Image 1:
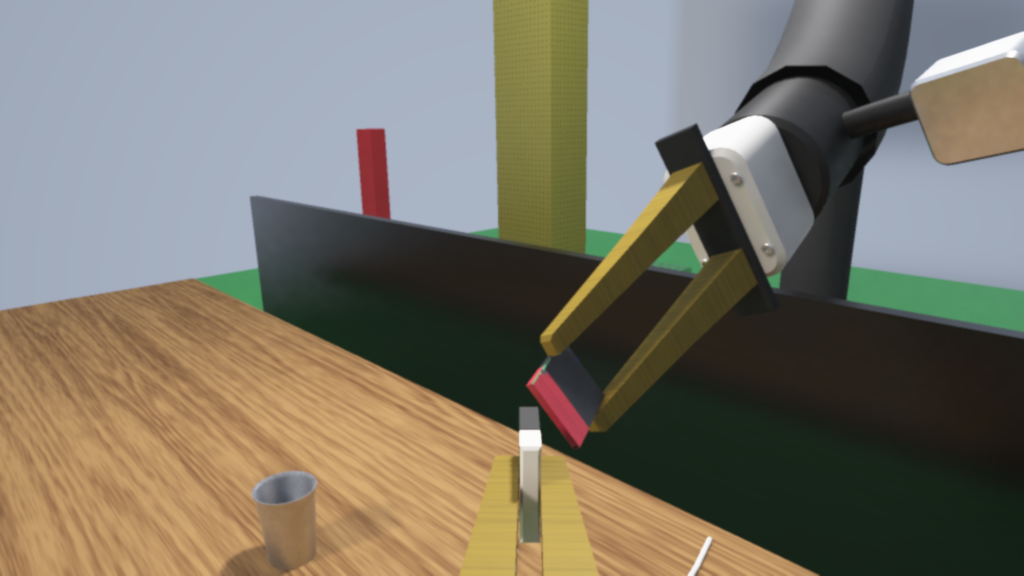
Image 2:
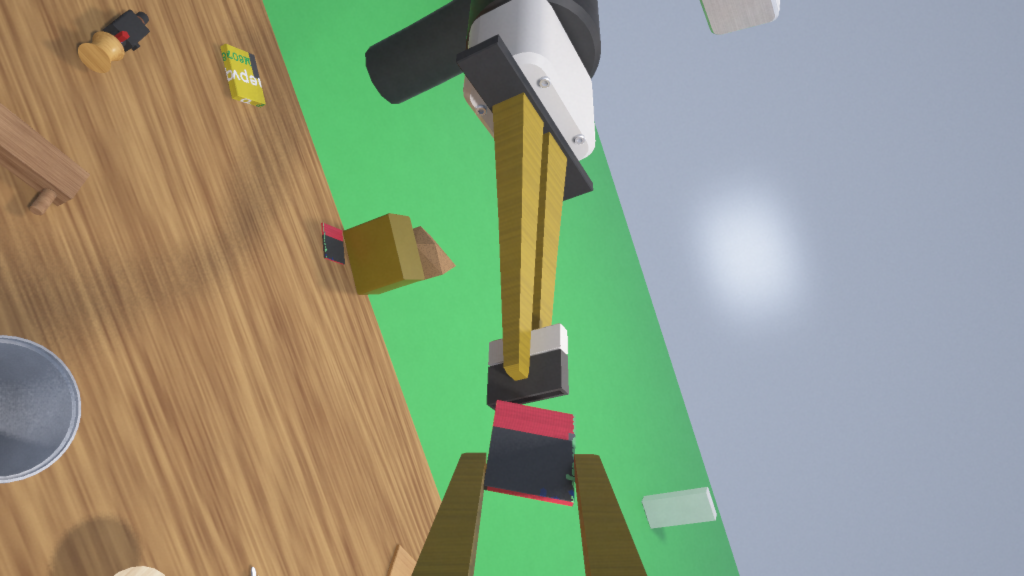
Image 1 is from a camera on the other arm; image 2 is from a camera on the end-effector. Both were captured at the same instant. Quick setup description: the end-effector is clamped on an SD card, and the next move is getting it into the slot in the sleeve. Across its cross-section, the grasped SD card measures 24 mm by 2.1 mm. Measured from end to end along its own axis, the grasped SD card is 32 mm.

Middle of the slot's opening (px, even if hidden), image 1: (528, 451)
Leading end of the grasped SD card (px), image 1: (553, 416)
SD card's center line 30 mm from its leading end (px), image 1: (580, 371)
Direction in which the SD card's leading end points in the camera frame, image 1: [-0.36, 0.34, -0.87]
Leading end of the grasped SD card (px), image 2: (535, 409)
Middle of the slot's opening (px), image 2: (526, 399)
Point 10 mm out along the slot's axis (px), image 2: (526, 429)
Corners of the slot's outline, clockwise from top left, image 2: (491, 405), (559, 390), (563, 393), (495, 408)
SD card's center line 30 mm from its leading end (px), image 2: (528, 489)
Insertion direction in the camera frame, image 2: [0.02, -0.83, 0.56]
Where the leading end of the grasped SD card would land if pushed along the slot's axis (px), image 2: (535, 386)
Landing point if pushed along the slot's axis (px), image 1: (554, 428)
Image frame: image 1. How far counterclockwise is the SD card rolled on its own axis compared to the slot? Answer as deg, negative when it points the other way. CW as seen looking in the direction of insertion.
-38
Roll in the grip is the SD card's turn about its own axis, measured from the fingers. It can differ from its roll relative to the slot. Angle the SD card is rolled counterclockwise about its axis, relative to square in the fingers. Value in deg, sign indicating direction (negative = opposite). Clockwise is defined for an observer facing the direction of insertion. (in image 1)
-10
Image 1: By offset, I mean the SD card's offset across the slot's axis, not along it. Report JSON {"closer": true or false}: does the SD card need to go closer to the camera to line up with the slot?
{"closer": false}
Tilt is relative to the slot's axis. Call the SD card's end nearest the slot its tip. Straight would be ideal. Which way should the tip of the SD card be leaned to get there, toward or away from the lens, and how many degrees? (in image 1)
Toward the lens, 5°
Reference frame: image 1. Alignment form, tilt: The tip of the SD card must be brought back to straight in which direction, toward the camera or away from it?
The tip must be brought back 5° toward the camera.
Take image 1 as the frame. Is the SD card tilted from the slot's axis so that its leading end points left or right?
Left
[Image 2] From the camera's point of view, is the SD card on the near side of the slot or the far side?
The near side.
